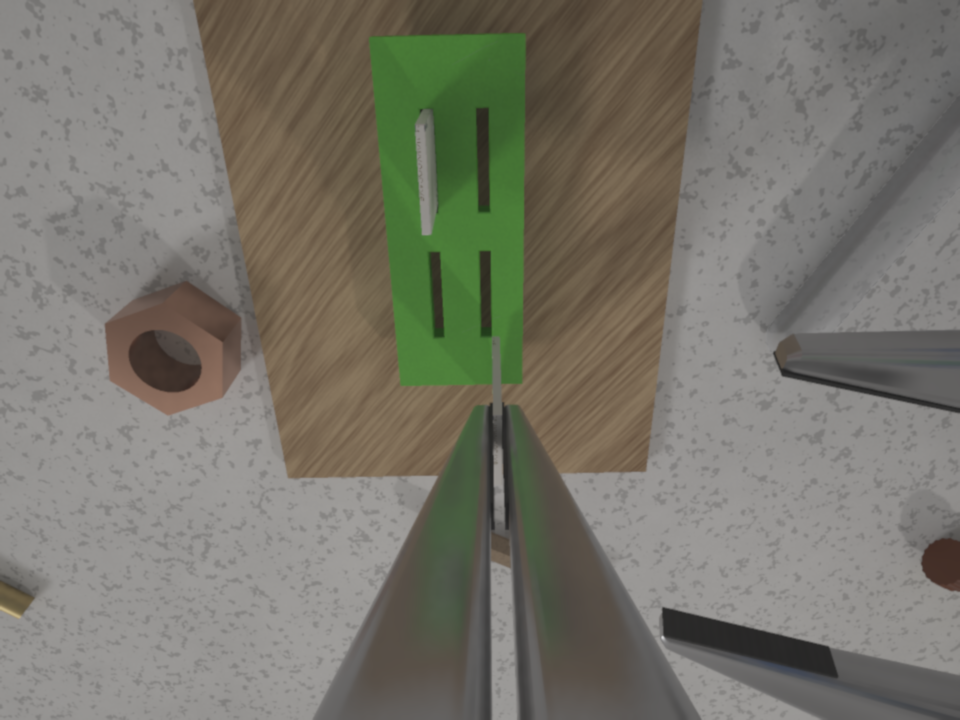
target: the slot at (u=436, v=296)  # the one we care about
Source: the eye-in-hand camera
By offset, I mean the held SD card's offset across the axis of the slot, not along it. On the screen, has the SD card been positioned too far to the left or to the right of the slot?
It has been positioned too far to the right.
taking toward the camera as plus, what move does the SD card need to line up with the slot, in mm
+21 mm
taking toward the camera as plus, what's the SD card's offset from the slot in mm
-21 mm
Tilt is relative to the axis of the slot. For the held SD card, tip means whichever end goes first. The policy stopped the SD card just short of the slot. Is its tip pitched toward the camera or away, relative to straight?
Its tip is pitched toward the camera.
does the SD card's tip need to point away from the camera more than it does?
yes
